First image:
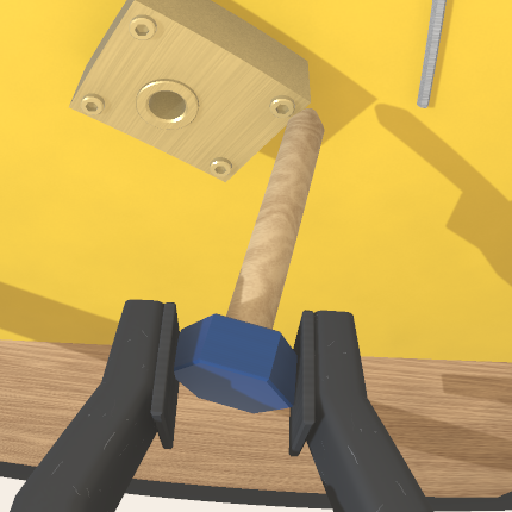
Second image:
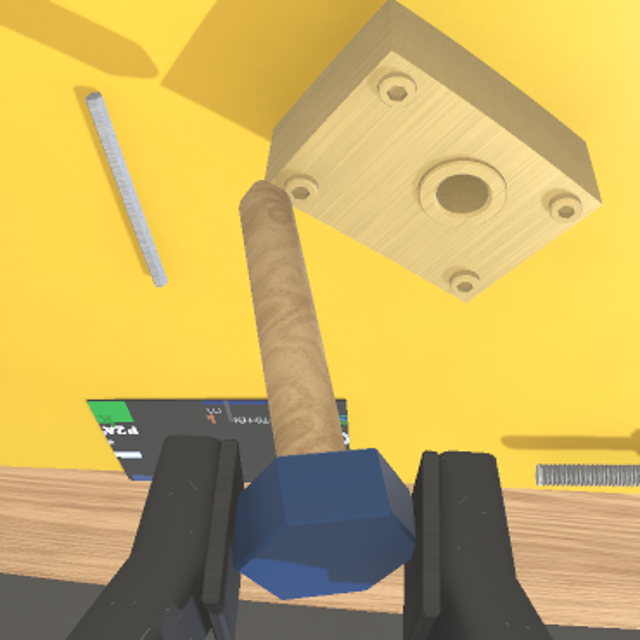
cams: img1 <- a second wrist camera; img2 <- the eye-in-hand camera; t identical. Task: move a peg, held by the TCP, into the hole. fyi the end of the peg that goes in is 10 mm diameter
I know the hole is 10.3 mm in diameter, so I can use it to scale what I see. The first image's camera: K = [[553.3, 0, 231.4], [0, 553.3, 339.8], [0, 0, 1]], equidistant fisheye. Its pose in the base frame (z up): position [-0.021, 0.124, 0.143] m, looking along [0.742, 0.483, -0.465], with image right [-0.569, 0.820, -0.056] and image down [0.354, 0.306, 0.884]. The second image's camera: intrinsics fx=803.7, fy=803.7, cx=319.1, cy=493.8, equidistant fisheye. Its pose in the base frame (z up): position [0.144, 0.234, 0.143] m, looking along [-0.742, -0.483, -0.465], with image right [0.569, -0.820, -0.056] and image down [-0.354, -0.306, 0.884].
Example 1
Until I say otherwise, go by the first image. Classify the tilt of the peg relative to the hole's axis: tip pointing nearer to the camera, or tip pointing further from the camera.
Nearer
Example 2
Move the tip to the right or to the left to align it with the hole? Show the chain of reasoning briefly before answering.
Tip at (309, 113), hole at (166, 107)
Gap along the axis ≈ 0.6 mm
Pushed straight in, it lands at (309, 112)
Its miss has a component of 143.7 px to the right
Scale that way ≈ 3.7 px/mm
Offset = 143.7 / 3.7 = 38.8 mm
Final answer: Left
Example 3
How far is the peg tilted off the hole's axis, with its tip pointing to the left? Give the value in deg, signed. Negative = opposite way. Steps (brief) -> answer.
Tip at (309, 113)
50 mm back along its center line: (266, 262)
If it were straight, that would be at (317, 261)
The difference has a component of 48.0 px to the left
At about 4.58 px/mm, that's 48.0 / 4.58 = 10.5 mm
Its rear end leans asin(10.5 / 50) = 12° that way, so its tip points to the right
Final answer: -12
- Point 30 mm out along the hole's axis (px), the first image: (150, 184)
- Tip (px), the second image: (261, 188)
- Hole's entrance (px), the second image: (462, 196)
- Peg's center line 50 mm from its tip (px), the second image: (298, 383)
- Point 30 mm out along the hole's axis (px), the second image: (472, 311)
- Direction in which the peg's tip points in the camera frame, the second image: [-0.16, -0.84, 0.51]
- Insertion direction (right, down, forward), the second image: [0.06, -0.88, 0.46]
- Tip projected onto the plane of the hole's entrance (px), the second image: (262, 186)
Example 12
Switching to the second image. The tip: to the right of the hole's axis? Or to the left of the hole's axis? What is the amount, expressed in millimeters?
Left, 38.9 mm
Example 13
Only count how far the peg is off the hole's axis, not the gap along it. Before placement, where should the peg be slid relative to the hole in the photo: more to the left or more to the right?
It should be slid more to the right.
